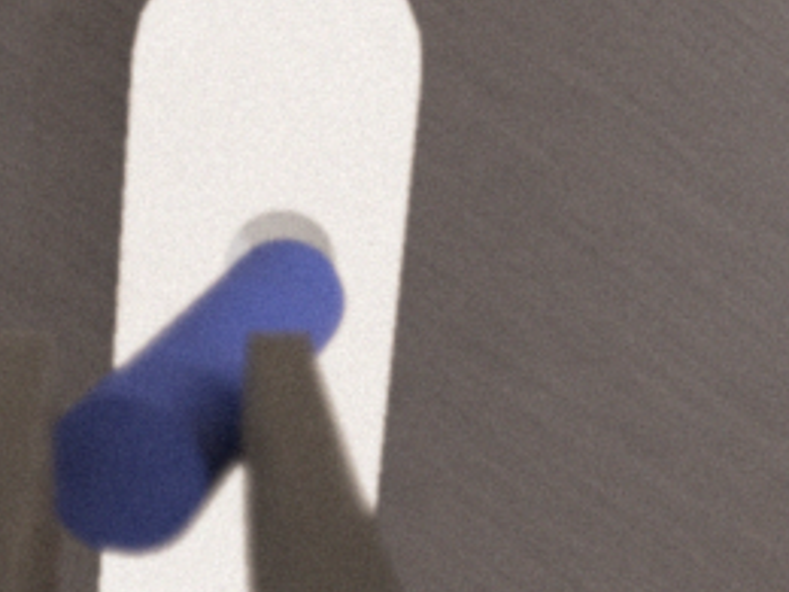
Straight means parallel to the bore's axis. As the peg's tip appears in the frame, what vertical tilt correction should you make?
Tip tilted down
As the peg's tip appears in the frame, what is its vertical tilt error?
Tip tilted up
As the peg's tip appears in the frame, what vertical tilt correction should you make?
Tip tilted down
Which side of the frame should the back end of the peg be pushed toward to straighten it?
Right
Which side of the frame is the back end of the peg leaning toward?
Left
